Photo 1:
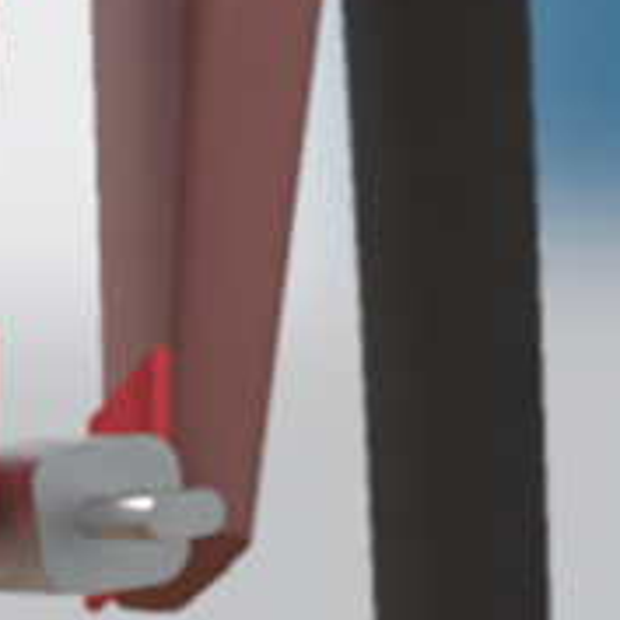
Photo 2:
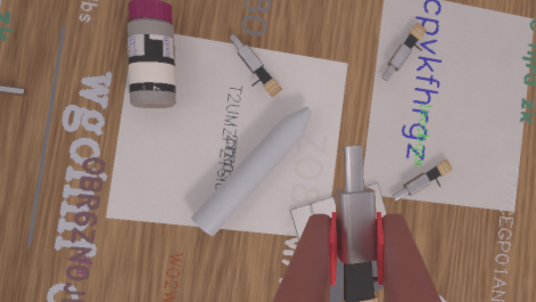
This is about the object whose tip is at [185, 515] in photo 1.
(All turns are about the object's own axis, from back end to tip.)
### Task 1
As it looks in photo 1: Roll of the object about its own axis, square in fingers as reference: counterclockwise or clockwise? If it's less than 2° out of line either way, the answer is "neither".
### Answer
counterclockwise
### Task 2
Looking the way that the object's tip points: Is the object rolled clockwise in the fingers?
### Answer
yes
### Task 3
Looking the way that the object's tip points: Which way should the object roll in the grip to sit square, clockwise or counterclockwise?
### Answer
counterclockwise
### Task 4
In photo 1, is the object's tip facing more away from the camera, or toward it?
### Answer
toward
